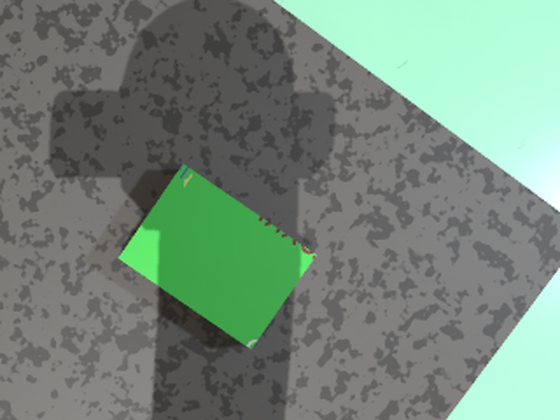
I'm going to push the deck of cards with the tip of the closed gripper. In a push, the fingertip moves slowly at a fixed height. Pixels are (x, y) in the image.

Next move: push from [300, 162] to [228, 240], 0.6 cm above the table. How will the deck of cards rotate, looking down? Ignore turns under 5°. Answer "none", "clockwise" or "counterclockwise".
none
